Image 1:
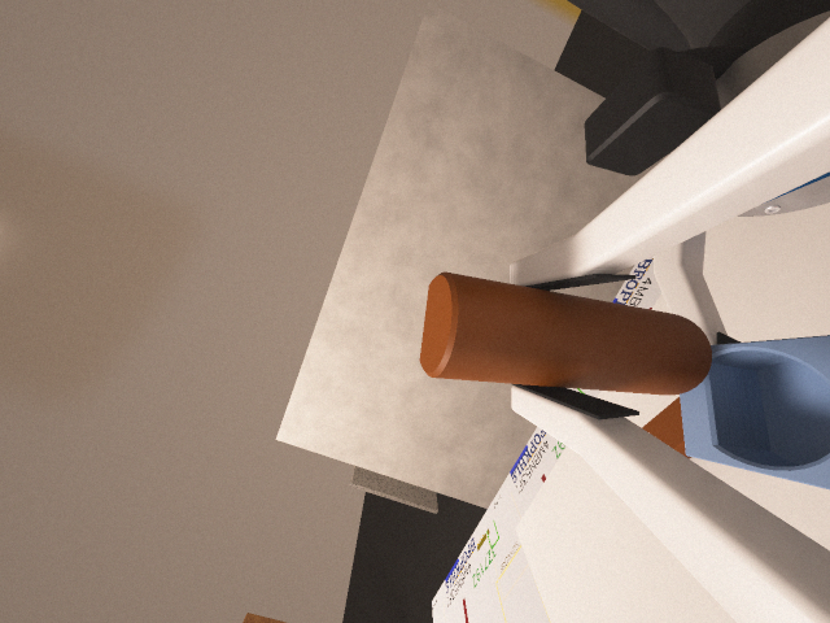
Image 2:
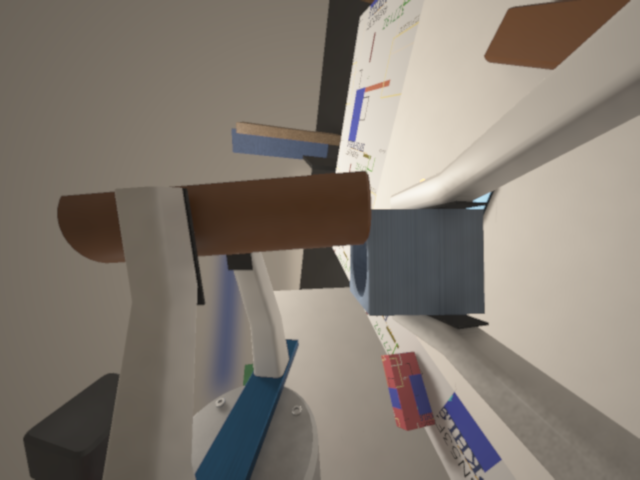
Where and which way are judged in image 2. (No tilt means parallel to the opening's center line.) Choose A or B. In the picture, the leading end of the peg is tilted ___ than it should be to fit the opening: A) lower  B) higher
B
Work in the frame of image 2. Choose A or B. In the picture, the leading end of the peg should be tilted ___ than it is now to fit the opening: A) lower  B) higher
A
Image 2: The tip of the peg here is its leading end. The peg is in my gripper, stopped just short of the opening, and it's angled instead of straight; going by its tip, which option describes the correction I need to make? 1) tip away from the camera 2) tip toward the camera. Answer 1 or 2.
1
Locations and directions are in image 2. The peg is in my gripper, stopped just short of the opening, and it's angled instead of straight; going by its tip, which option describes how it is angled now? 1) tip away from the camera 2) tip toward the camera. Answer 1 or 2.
2
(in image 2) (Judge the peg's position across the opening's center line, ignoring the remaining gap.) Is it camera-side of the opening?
Yes.
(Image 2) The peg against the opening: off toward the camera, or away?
toward the camera
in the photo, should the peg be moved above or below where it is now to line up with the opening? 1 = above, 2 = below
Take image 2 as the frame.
2
